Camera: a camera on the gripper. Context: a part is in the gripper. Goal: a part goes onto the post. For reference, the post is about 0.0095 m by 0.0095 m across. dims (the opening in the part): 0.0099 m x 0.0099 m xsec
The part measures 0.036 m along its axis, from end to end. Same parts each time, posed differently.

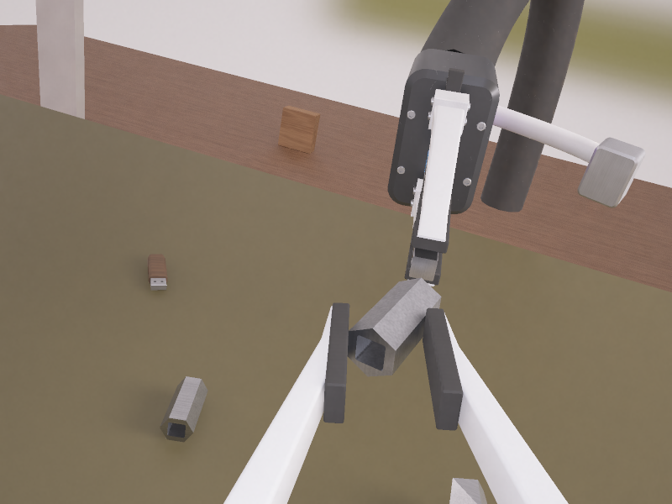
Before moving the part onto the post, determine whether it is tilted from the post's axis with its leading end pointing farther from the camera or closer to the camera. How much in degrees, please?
farther, 3°
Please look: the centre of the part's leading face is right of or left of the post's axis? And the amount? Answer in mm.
0 mm
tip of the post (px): [423, 268]

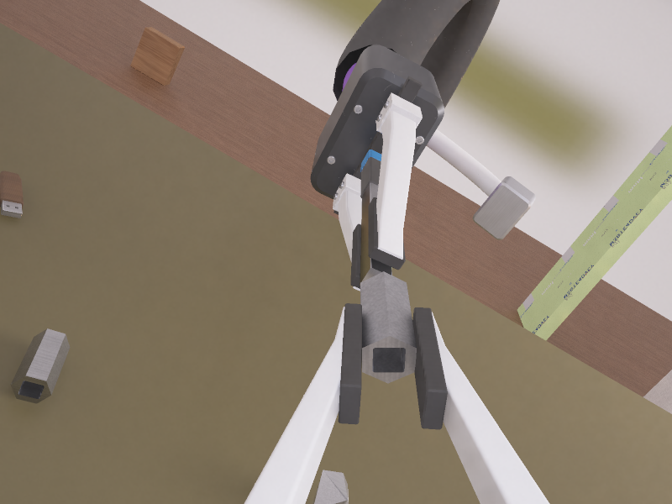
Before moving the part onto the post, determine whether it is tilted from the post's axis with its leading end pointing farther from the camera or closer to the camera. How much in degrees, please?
farther, 3°
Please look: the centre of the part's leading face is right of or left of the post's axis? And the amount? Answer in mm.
right, 2 mm
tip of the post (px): [376, 281]

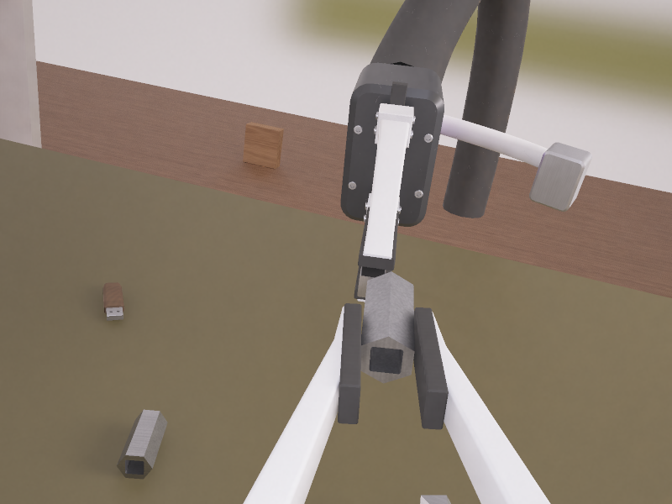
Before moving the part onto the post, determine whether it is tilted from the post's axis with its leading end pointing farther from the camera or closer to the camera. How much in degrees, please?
0°
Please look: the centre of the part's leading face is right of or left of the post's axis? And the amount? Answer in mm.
right, 7 mm
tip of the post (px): [370, 287]

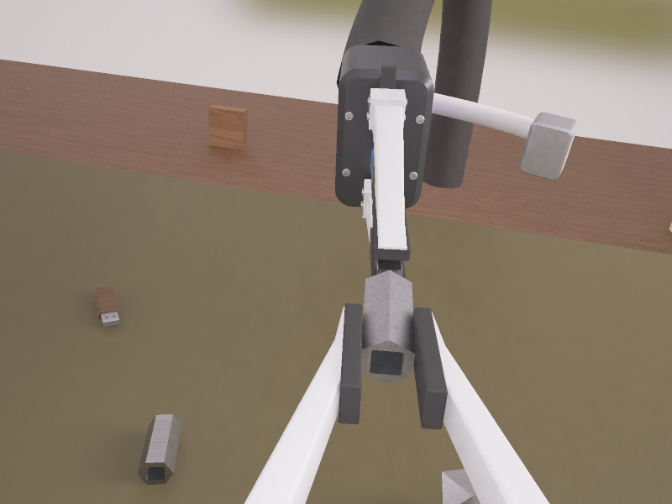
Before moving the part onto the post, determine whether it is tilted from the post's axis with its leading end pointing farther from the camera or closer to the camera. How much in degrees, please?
0°
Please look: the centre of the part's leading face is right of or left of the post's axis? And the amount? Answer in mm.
left, 1 mm
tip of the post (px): [388, 280]

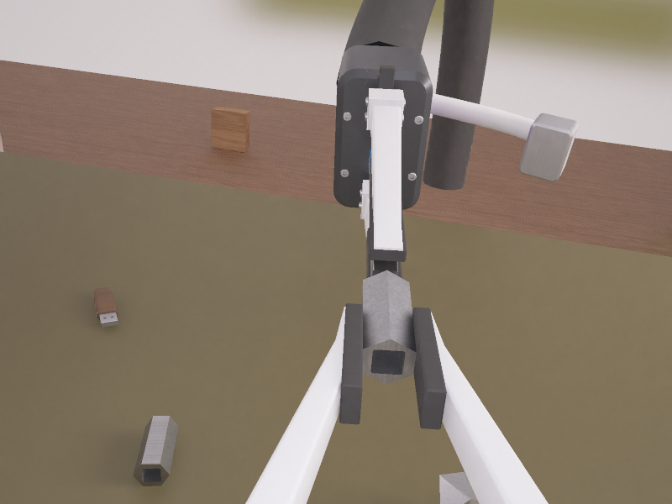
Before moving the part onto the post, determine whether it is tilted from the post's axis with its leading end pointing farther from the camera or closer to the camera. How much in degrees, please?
0°
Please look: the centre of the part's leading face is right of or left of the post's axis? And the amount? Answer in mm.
0 mm
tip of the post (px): [384, 281]

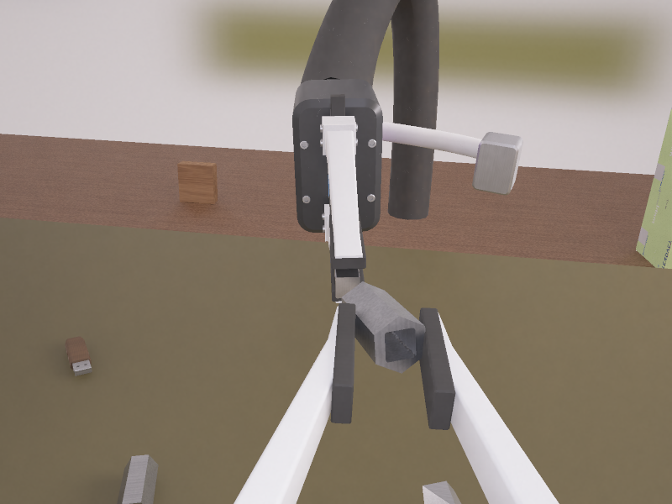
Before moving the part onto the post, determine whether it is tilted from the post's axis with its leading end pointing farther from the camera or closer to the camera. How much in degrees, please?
farther, 12°
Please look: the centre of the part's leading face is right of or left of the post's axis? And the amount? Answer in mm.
right, 5 mm
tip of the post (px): [347, 287]

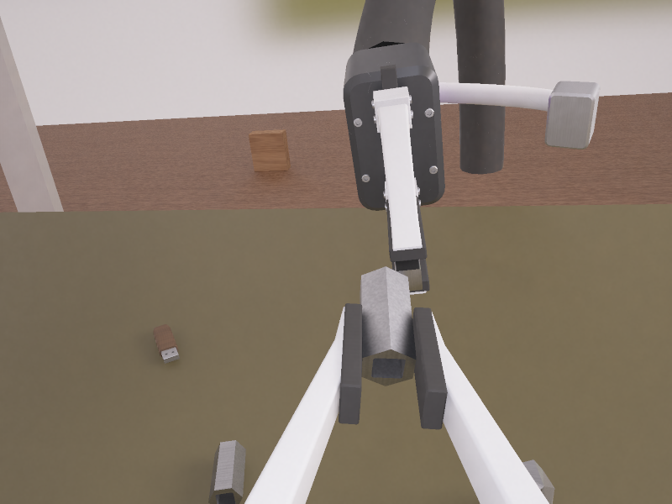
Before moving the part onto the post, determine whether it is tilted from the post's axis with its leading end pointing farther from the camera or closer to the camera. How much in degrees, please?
closer, 9°
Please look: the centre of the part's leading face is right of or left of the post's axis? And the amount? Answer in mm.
left, 9 mm
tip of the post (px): [408, 280]

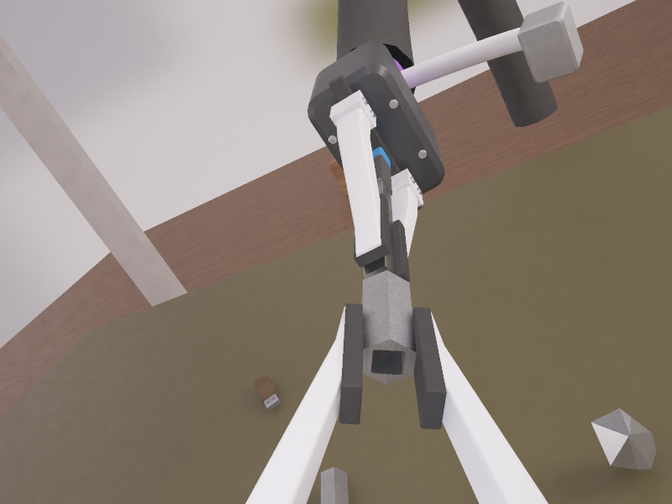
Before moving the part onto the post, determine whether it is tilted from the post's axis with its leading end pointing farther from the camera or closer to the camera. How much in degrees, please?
0°
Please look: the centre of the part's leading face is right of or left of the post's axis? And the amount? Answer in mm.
right, 1 mm
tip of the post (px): [380, 279]
